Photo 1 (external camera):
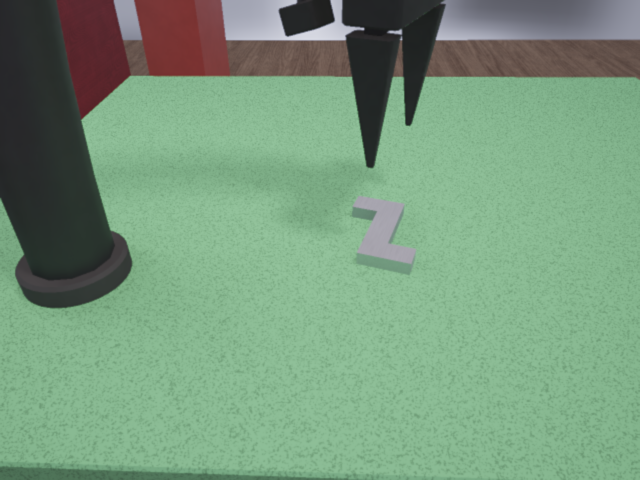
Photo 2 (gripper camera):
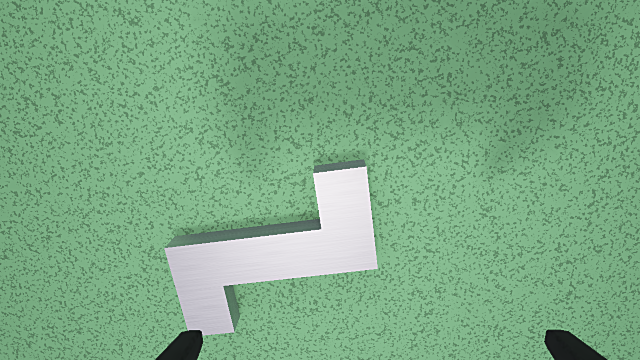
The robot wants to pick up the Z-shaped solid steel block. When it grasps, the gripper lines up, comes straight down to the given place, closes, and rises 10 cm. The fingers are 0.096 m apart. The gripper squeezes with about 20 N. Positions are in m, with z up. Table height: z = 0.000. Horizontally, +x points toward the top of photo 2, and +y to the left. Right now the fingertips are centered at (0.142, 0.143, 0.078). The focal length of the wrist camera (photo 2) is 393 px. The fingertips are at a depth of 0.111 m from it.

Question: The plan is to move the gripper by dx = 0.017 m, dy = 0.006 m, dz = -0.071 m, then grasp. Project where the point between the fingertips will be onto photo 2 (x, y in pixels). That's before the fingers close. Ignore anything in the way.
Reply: (343, 194)

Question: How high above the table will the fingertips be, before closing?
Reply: 0.006 m

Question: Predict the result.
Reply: It's held firmly, and lifts cleanly.

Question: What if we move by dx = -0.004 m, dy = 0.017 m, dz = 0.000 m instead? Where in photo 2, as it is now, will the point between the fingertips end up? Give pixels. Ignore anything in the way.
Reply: (310, 348)
